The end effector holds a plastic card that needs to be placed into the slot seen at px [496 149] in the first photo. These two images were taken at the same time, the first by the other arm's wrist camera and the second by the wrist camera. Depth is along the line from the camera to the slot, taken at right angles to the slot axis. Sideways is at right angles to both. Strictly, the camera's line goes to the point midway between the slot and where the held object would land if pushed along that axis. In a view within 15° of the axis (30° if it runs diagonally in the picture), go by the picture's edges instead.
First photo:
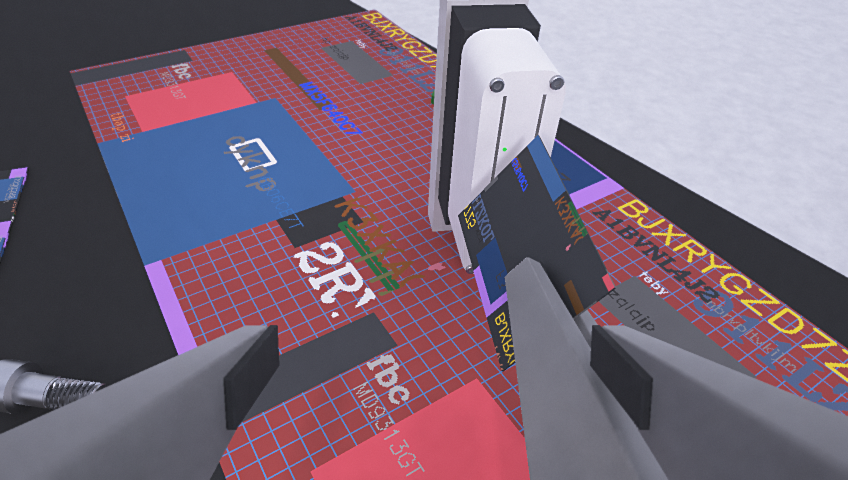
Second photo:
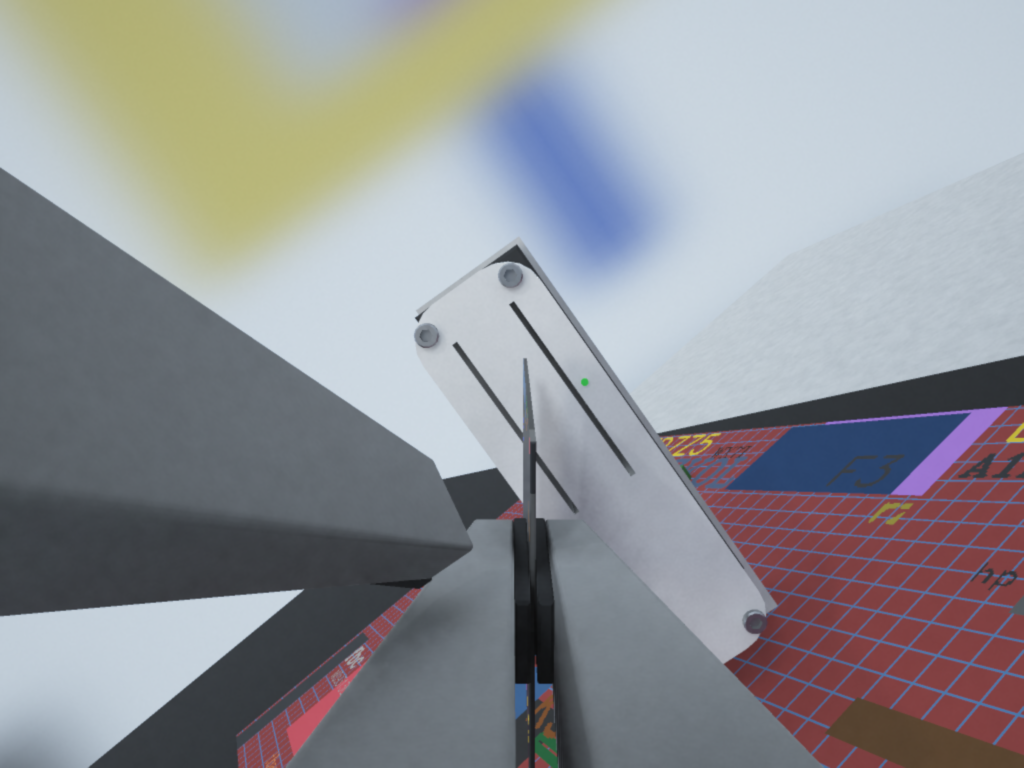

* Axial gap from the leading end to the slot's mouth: 11.6 mm

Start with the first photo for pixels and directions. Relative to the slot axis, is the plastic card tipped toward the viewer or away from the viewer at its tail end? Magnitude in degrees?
Away, 1 degree
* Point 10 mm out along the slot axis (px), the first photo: (502, 162)
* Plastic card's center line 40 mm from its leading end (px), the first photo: (519, 239)

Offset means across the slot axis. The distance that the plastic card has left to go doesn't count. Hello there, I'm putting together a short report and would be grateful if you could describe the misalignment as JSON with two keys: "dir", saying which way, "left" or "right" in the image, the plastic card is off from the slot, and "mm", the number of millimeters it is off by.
{"dir": "left", "mm": 5.1}

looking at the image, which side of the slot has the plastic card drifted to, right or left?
left

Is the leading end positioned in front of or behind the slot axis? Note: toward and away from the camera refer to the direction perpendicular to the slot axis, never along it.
Behind

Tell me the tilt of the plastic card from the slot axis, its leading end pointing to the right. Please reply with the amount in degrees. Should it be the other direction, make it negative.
1
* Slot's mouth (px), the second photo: (516, 429)
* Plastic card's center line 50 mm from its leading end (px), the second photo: (528, 535)
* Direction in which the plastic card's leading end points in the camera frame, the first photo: [-0.15, -0.71, 0.69]
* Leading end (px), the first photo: (496, 177)
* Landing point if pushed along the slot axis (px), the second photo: (524, 455)

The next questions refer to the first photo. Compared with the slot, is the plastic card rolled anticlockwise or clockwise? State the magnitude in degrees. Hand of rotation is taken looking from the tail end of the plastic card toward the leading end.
Clockwise, 35 degrees

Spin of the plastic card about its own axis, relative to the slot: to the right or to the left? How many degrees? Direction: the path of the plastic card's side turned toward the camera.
Right, 35 degrees
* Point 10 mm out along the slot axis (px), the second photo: (516, 437)
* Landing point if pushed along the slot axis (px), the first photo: (490, 162)
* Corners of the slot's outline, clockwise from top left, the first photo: (503, 97), (506, 97), (491, 194), (488, 194)
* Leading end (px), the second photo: (524, 466)
